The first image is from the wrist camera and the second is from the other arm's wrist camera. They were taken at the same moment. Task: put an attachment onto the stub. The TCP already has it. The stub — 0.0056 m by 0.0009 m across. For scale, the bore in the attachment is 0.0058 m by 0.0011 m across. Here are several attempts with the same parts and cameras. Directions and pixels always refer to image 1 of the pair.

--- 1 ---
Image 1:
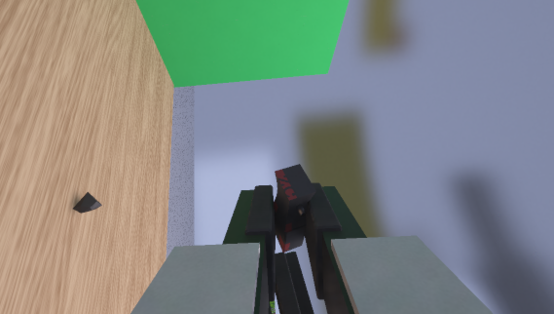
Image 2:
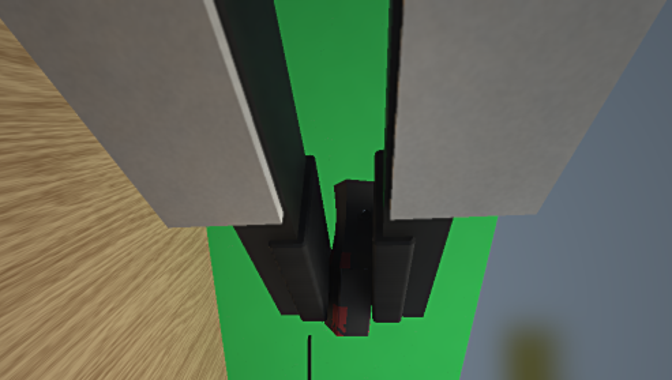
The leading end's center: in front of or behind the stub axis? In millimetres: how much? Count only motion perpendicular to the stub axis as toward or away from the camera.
7.5 mm behind

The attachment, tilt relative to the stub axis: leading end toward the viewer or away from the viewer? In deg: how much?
1° toward

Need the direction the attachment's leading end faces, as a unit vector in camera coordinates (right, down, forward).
[-0.05, 0.72, 0.69]

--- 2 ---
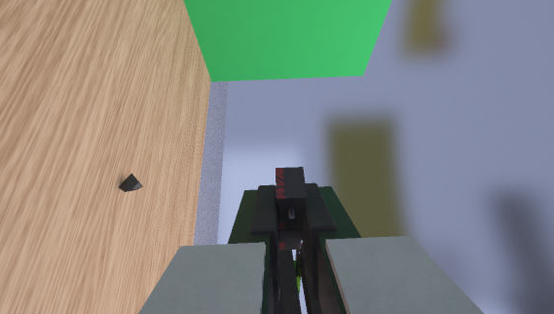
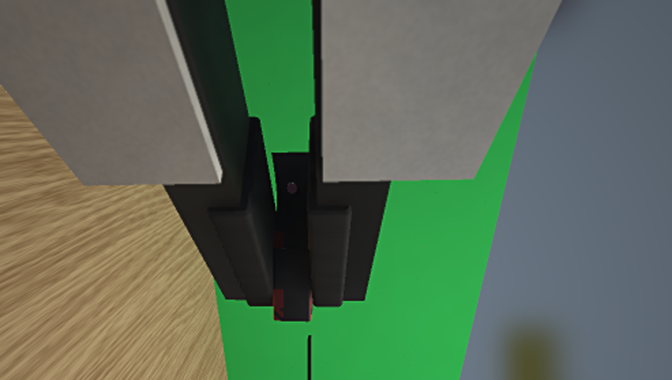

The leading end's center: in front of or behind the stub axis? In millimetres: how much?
0.3 mm in front

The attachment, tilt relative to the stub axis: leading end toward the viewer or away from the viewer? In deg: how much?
0°

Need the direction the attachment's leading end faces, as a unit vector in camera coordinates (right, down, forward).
[0.02, 0.71, 0.70]
